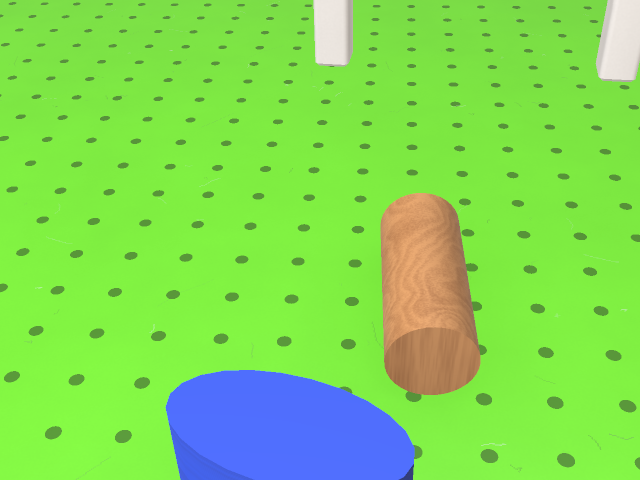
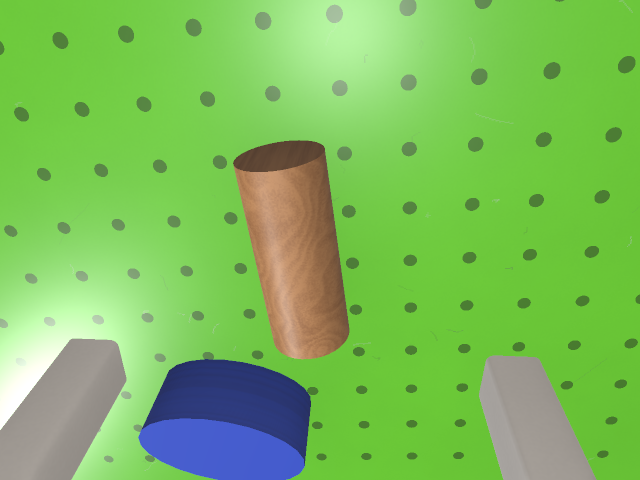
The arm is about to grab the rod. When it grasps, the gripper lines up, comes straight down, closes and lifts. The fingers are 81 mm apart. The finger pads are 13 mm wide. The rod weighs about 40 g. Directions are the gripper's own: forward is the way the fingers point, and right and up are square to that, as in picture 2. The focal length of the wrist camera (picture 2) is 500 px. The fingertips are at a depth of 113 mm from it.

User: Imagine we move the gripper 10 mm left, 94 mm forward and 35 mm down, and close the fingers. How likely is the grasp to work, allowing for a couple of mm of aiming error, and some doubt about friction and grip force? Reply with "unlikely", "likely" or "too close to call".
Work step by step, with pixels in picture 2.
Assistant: Open fingertips: (205, 271) and (394, 277)
Their height above the table: 5 mm
Way in: clear.
The fingers overlap it by 28 mm from their tips.
Width at the pads: 33 mm
Once gripped, the pads press on it about 5° from head-on.
Weight: about 40 g
Center of mass: (296, 252), 17 mm horizontally from the middle of where it's gripped
The pads can hold that.
Answer: likely
